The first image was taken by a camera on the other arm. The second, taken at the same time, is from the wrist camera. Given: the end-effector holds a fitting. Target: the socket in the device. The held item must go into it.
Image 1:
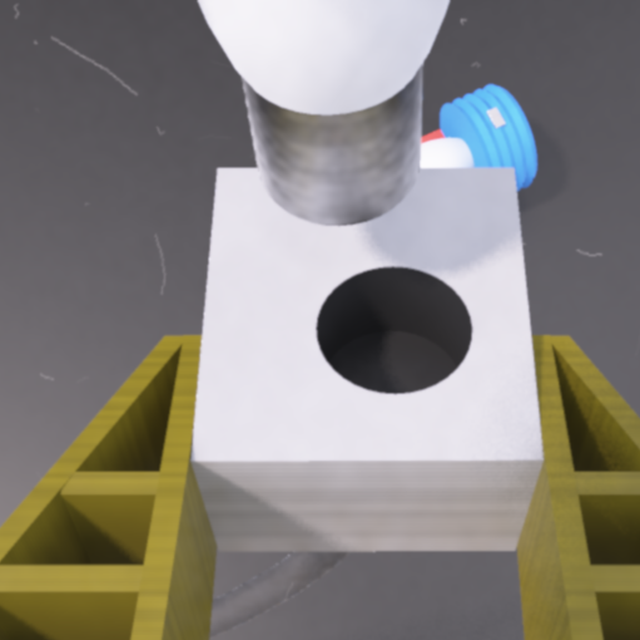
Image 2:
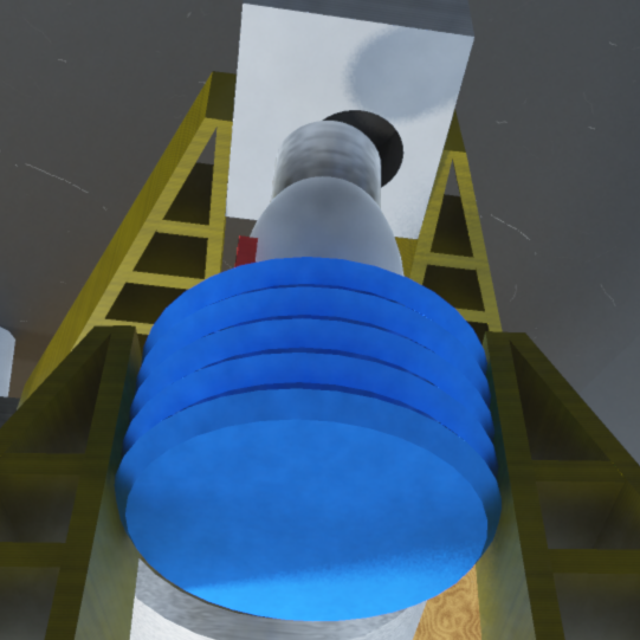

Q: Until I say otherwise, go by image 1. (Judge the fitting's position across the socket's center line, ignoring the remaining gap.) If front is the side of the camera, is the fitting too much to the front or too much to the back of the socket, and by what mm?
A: Too much to the back, 5.9 mm.
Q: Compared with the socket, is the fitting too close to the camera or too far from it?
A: Too far
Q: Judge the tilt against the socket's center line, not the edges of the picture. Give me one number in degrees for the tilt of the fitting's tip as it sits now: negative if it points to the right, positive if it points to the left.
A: -1.9°
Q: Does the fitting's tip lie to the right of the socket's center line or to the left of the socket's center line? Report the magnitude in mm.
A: 4.0 mm left
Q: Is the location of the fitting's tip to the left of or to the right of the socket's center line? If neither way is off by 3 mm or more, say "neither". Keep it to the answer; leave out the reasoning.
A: Left
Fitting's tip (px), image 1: (339, 166)
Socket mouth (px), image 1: (394, 327)
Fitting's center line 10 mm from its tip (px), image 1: (330, 49)
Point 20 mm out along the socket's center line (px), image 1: (402, 131)
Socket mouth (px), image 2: (353, 154)
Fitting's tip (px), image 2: (328, 164)
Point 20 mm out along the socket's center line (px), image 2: (356, 263)
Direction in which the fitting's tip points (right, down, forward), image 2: [0.04, -0.77, 0.64]
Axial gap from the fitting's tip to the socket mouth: 11.1 mm
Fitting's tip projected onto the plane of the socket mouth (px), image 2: (328, 107)
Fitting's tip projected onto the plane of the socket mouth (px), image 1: (343, 268)
